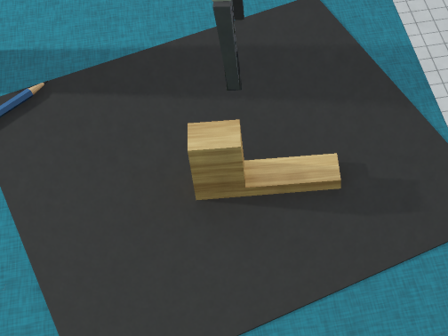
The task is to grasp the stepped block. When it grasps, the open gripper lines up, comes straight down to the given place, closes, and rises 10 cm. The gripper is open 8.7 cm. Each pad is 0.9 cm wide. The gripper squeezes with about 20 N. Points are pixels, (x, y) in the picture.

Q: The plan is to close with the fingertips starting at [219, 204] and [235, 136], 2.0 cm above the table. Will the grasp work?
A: Yes.
